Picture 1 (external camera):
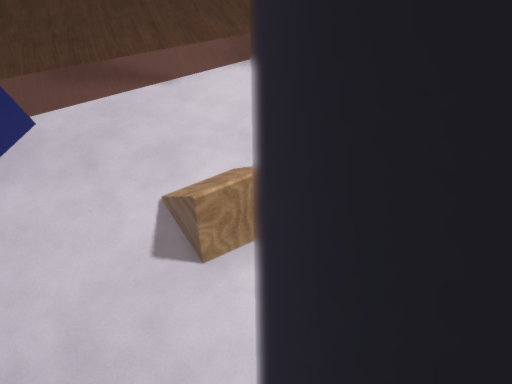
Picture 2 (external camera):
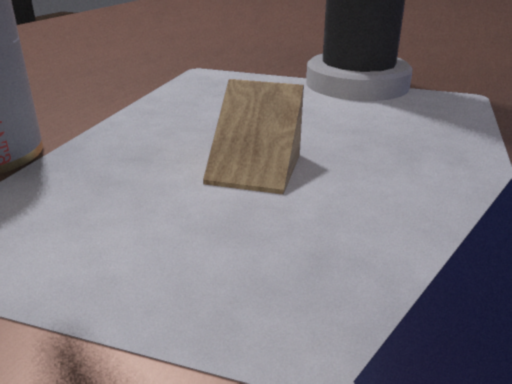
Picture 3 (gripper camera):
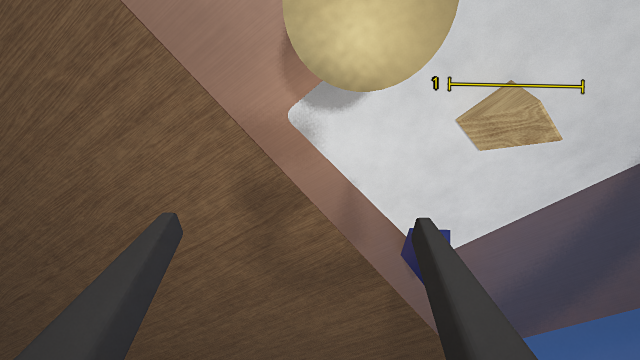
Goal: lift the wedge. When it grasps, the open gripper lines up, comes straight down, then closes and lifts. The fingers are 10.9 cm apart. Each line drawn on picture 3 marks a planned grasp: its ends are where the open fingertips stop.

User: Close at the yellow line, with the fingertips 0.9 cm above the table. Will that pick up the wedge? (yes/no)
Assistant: no
